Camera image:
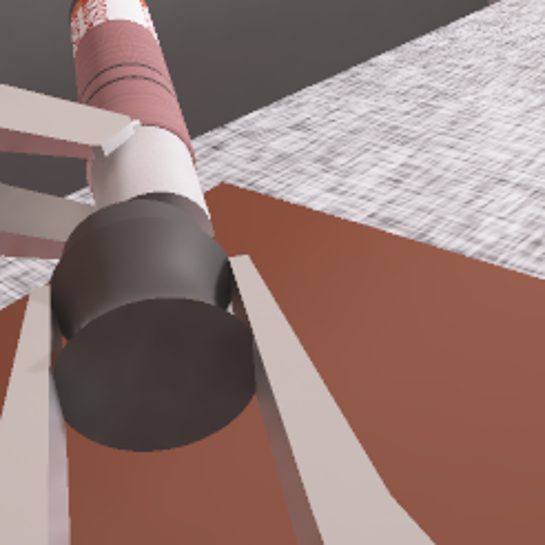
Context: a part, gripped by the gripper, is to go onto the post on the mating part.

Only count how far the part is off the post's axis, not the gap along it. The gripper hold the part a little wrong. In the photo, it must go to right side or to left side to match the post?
Right side
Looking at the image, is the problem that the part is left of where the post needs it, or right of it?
It's left of it.
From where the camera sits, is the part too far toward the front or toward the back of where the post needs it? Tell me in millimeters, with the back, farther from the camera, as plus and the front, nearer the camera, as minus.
-2 mm
